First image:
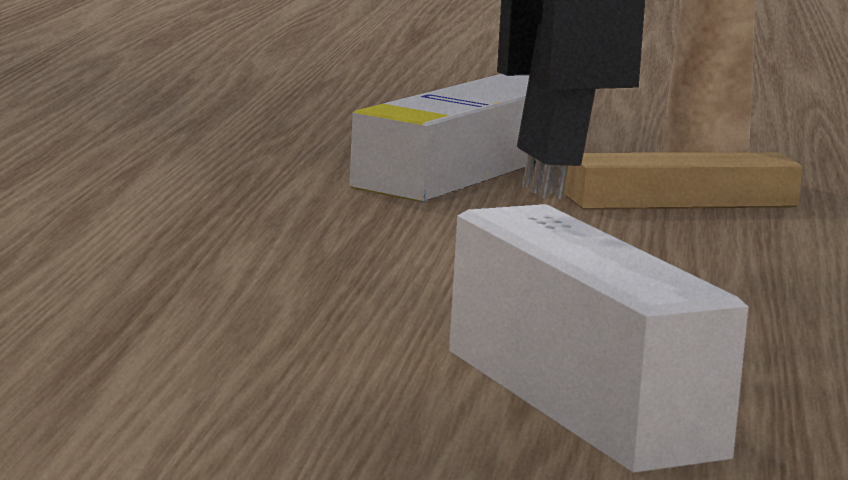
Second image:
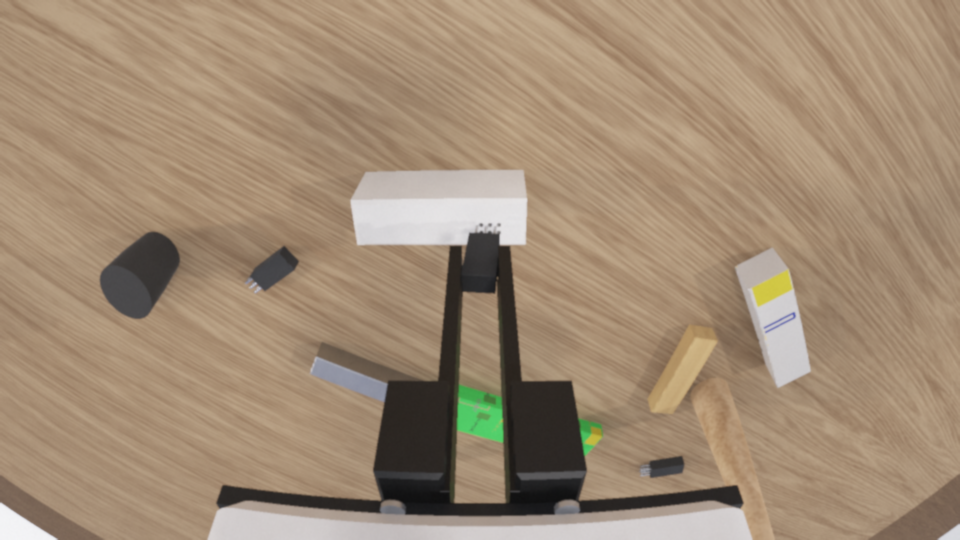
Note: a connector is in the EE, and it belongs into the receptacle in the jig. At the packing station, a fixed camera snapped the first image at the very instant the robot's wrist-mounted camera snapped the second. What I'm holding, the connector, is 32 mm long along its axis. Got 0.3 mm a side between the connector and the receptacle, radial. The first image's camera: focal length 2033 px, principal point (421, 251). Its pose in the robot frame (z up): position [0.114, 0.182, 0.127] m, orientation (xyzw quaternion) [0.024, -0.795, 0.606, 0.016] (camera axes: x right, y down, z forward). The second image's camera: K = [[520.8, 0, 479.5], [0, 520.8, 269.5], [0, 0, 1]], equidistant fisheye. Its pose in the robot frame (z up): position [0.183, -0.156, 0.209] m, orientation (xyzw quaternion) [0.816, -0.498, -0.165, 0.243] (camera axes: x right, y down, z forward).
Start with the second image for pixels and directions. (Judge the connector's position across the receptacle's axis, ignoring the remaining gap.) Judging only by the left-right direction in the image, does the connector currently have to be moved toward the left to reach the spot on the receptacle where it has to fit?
No

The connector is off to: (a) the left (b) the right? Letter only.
a
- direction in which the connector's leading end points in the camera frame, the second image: [0.09, -0.63, 0.77]
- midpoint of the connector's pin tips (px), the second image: (486, 230)

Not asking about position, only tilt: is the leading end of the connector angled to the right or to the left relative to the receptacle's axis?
right

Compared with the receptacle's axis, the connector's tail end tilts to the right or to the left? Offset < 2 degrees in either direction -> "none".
left
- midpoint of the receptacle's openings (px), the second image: (489, 229)

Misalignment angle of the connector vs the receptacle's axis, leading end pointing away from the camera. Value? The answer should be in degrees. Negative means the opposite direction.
-5.0

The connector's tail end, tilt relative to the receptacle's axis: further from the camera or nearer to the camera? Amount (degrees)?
5.0 degrees further
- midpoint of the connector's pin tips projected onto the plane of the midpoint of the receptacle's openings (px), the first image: (539, 224)
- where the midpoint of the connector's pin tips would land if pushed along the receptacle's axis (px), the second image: (486, 222)
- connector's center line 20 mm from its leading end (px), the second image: (481, 262)
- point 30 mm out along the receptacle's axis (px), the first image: (560, 69)
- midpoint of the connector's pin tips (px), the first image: (542, 192)

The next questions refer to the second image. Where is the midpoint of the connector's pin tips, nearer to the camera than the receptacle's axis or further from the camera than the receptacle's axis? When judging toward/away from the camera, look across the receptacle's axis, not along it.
nearer
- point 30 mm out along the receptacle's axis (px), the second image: (489, 271)
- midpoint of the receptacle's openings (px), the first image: (549, 222)

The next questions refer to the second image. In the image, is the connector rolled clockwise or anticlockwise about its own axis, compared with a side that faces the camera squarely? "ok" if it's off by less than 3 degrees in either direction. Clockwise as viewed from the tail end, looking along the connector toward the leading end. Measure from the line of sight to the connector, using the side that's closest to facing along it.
anticlockwise

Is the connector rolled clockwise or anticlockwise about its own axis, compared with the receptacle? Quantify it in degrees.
0.9 degrees clockwise

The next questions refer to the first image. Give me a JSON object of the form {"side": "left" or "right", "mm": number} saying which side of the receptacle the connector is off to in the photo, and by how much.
{"side": "left", "mm": 1.9}

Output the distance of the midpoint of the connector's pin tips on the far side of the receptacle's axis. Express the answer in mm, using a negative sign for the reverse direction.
-2.7

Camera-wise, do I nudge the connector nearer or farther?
farther
